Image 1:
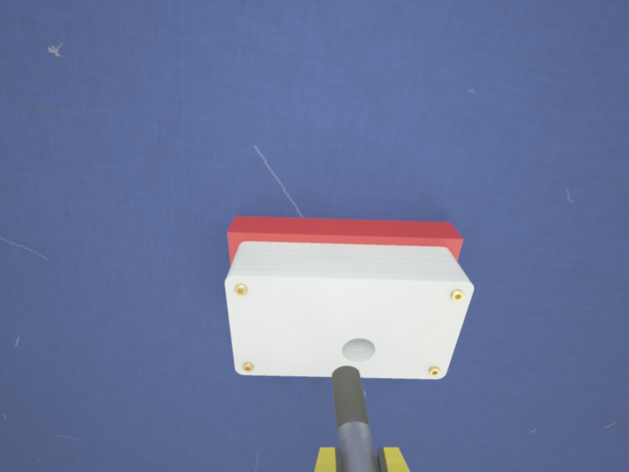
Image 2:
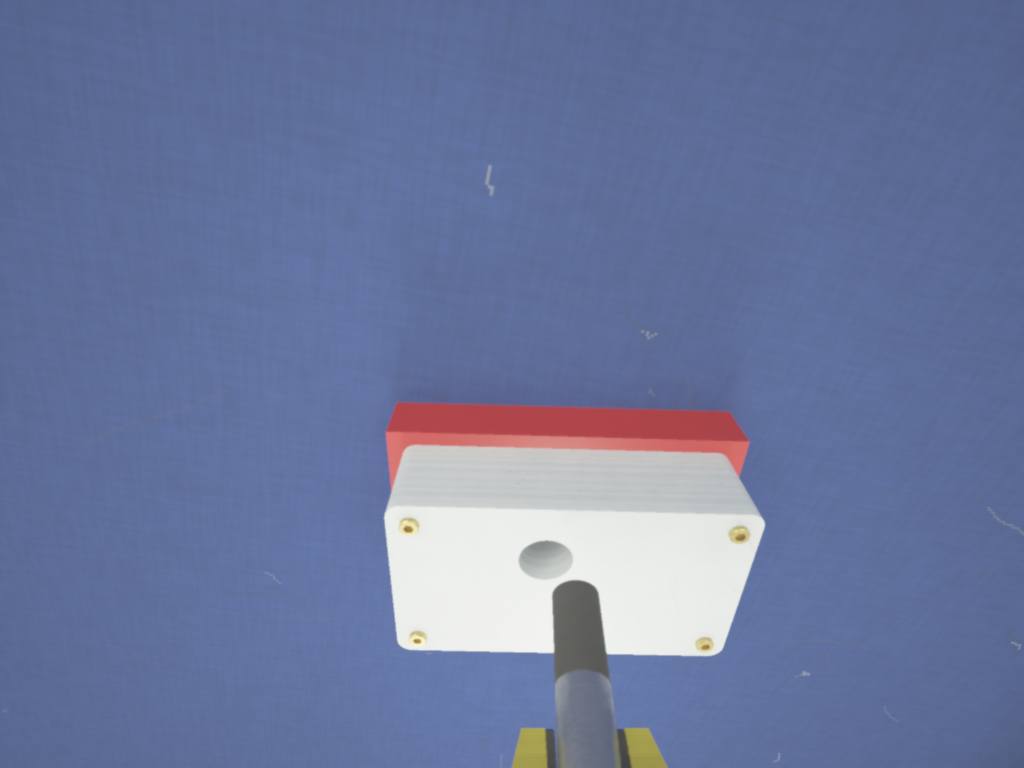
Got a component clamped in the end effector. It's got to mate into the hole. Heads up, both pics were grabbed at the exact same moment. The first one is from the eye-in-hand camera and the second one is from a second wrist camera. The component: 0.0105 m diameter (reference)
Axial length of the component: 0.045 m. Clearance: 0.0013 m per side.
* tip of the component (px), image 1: [345, 374]
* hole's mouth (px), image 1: [358, 350]
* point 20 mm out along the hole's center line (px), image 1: [365, 396]
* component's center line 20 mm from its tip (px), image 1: [353, 428]
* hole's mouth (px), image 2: [545, 560]
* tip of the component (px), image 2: [575, 594]
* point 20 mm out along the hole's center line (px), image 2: [551, 635]
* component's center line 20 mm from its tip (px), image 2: [582, 682]
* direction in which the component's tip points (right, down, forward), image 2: [0.04, -0.48, 0.88]
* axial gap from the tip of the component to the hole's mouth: 10.6 mm
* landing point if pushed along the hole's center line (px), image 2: [570, 558]
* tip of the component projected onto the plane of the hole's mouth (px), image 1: [343, 351]
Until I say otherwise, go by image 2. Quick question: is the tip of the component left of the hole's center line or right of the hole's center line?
right
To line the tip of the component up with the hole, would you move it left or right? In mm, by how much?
6.0 mm left
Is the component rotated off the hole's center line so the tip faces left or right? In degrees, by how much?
2° right
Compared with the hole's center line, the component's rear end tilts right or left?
left
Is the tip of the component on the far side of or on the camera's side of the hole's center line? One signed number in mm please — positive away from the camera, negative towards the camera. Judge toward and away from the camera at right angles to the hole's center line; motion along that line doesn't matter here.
-0.1
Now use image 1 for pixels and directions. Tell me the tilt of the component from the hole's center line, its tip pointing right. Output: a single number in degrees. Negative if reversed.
-2
